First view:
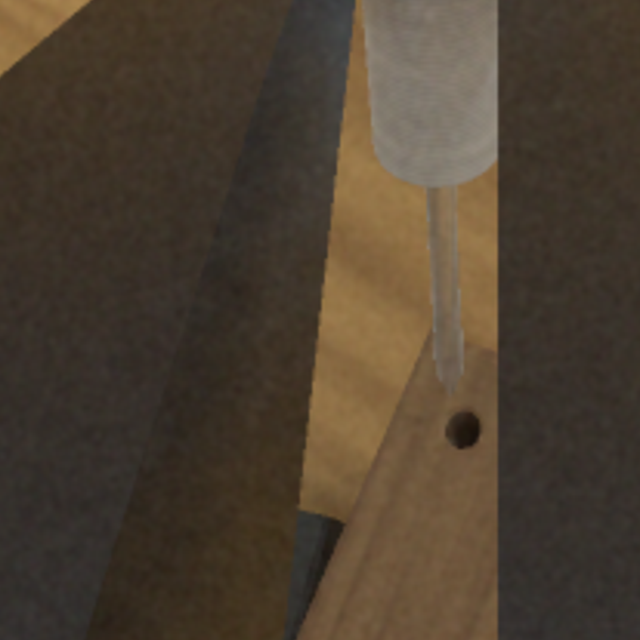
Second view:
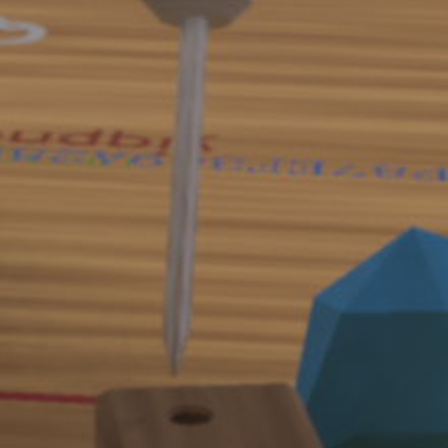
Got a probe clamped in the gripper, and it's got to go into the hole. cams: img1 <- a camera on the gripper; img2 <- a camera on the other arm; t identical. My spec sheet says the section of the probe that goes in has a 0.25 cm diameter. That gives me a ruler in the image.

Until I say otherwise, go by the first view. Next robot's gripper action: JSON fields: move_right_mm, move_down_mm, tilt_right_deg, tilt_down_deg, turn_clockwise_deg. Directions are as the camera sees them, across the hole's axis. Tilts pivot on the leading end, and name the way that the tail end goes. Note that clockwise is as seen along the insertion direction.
{"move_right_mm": 0.2, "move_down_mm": 2.6, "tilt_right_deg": -16, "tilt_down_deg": 22, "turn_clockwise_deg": 0}
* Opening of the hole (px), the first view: (461, 428)
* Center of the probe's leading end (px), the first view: (450, 394)
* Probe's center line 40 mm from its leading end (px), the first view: (436, 95)
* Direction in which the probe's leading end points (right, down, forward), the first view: [0.01, 0.77, 0.64]
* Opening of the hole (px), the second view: (189, 415)
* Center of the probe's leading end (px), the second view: (173, 376)
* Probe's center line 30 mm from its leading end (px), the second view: (192, 51)
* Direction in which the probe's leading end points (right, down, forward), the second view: [-0.04, 0.97, -0.24]
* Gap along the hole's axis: 2.8 mm
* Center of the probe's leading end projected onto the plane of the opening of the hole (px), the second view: (172, 405)
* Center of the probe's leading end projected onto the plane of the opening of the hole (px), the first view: (460, 401)
